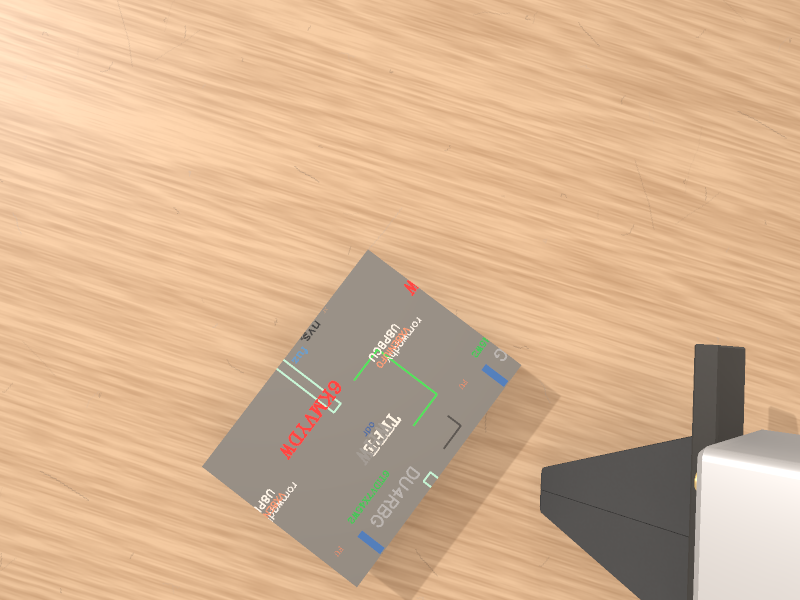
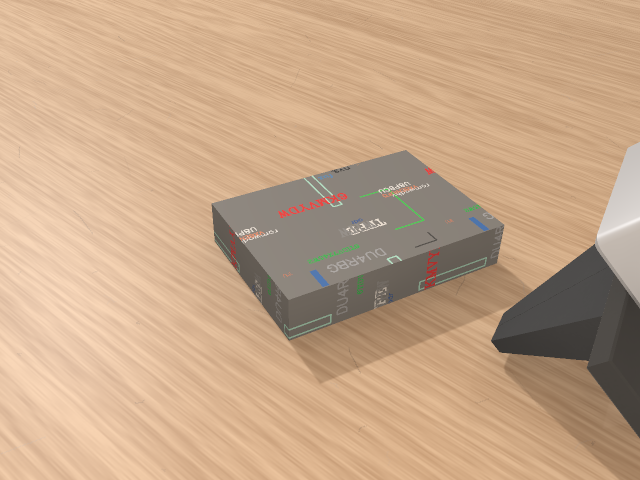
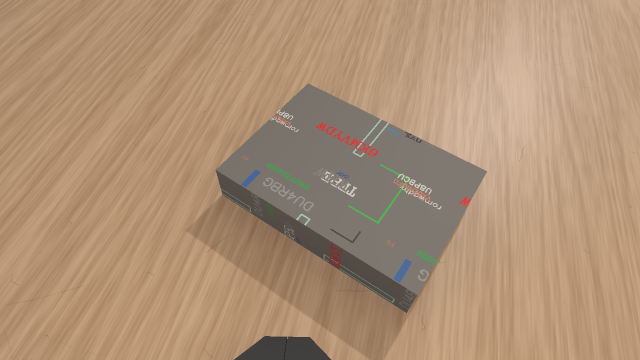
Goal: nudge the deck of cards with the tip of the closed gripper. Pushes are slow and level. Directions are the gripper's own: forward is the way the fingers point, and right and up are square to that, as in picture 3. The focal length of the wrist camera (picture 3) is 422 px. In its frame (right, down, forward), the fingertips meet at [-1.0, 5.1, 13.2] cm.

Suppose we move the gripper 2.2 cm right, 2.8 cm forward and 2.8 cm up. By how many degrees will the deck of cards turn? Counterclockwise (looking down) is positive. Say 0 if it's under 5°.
12

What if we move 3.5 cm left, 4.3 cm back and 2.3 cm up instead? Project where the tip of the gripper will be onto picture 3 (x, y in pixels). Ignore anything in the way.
[101, 349]
